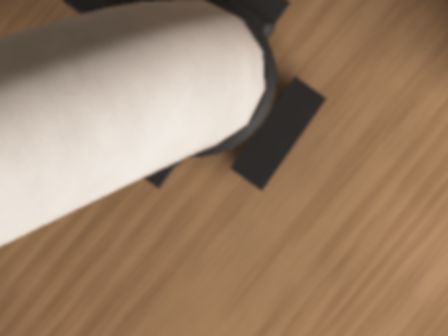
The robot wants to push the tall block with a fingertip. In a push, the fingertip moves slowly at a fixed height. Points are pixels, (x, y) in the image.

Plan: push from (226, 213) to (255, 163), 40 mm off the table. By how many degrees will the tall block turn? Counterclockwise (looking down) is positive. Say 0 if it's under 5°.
0
